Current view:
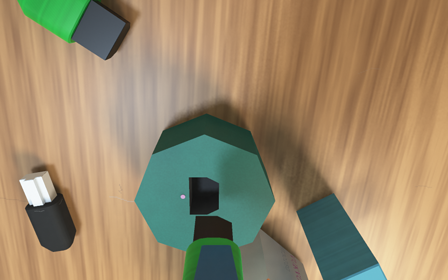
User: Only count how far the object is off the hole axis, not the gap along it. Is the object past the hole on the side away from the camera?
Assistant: No
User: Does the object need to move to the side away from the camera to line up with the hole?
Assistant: Yes
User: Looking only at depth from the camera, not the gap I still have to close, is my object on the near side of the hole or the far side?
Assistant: It's on the near side.
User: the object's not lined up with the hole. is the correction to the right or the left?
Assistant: to the left
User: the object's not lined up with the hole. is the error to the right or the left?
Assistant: to the right
